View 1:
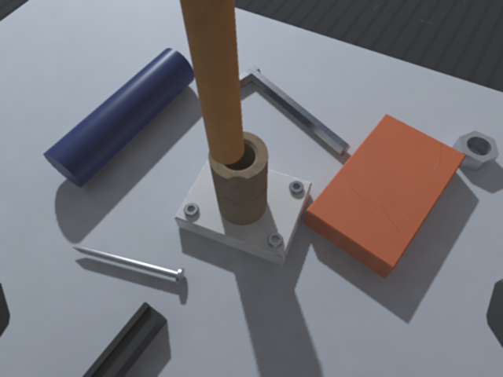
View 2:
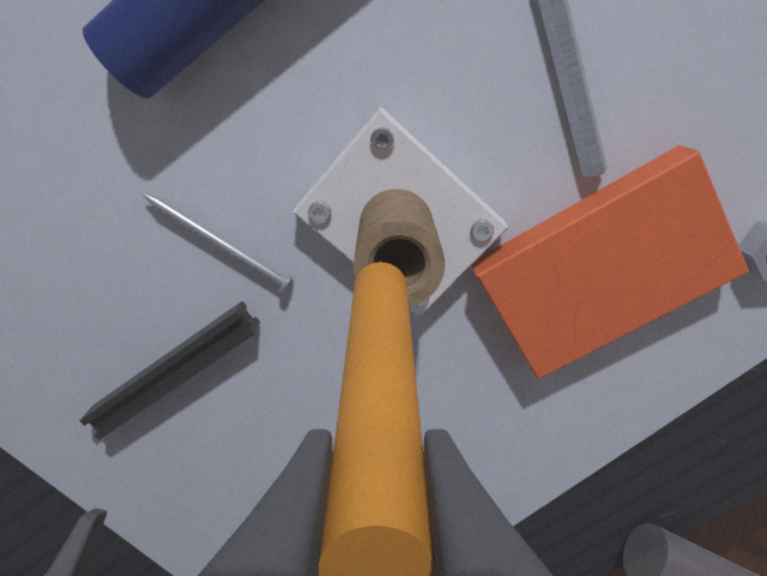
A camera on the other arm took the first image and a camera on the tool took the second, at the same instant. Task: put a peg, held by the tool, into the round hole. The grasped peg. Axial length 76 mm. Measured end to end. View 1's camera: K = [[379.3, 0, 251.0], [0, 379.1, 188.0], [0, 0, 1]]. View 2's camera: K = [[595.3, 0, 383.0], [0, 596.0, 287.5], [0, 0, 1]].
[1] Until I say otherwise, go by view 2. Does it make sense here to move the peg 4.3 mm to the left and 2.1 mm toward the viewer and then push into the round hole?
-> Not yet. That move goes the wrong way. Shift the peg 4.3 mm to the right and 2.1 mm toward the viewer. Then push it straight in.
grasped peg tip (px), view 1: (226, 150)
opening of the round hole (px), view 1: (238, 154)
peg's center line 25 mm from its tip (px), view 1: (219, 93)
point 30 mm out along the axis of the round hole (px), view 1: (232, 90)
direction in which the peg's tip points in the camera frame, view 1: [0.02, 0.51, 0.86]
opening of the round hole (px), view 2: (399, 265)
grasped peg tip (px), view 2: (380, 287)
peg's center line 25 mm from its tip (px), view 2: (379, 337)
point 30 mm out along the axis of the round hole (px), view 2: (403, 320)
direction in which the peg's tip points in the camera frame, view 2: [0.00, -0.36, 0.93]
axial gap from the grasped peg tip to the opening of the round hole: 7.4 mm
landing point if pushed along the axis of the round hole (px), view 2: (380, 275)
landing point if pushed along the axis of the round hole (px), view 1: (228, 163)
